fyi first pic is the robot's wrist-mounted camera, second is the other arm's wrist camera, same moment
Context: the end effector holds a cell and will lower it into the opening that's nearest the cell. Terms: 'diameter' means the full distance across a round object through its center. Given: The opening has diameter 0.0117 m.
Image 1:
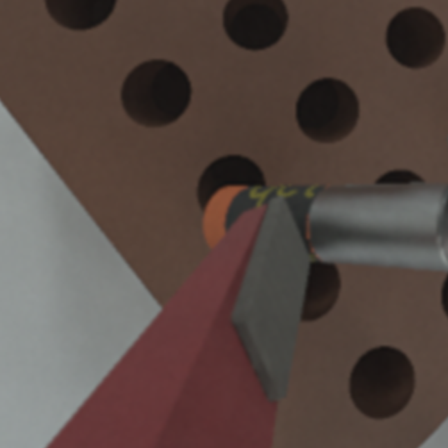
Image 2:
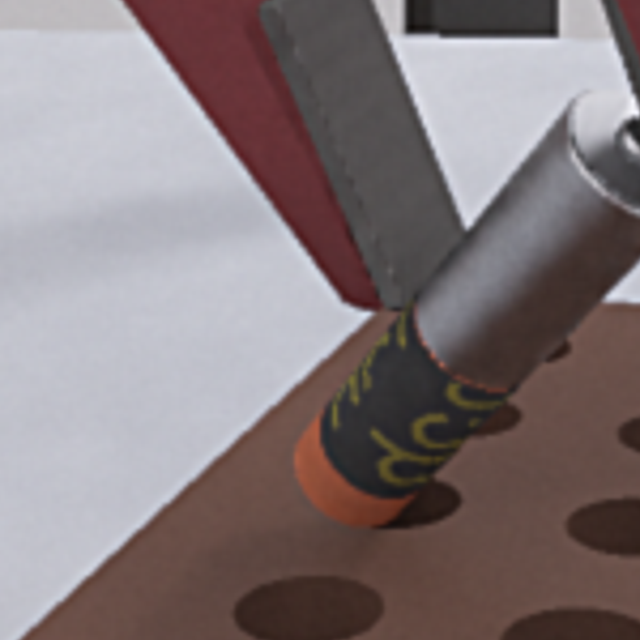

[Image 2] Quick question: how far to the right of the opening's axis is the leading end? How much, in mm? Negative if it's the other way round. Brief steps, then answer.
Leading end at [349, 475], opening at [395, 501]
Gap along the axis ≈ 3.4 mm
Pushed straight in, it lands at [351, 511]
Its miss has a component of 44.6 px left
Scale that way ≈ 11.55 px/mm
Offset = 44.6 / 11.55 = 3.9 mm
So: -3.9

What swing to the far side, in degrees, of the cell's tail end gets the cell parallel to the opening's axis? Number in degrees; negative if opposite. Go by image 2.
36

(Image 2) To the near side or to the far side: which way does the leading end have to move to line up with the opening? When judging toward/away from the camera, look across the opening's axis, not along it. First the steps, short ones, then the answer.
Leading end at [349, 475], opening at [395, 501]
Gap along the axis ≈ 3.4 mm
Pushed straight in, it lands at [351, 511]
Its miss has a component of 8.8 px to the near side
Scale that way ≈ 4.71 px/mm
Offset = 8.8 / 4.71 = 1.9 mm
So: far side

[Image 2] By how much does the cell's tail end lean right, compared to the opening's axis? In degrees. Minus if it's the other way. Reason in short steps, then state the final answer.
Leading end at [349, 475]
30 mm back along its center line: [526, 273]
If it were straight, that would be at [332, 121]
The difference has a component of 181.7 px right
At about 13.45 px/mm, that's 181.7 / 13.45 = 13.5 mm
Its tail end leans asin(13.5 / 30) = 27° that way, so its leading end points left
So: 27
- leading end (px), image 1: [227, 220]
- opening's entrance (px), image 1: [231, 189]
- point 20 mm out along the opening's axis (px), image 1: [225, 215]
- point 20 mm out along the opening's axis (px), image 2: [387, 278]
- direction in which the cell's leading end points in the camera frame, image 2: [-0.40, 0.46, 0.79]
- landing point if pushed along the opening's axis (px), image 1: [228, 215]

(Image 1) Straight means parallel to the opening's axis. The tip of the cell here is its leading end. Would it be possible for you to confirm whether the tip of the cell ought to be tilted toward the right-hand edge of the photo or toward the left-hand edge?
It ought to be tilted toward the right-hand edge.

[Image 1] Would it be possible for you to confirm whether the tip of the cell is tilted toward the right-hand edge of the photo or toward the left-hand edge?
It is tilted toward the left-hand edge.
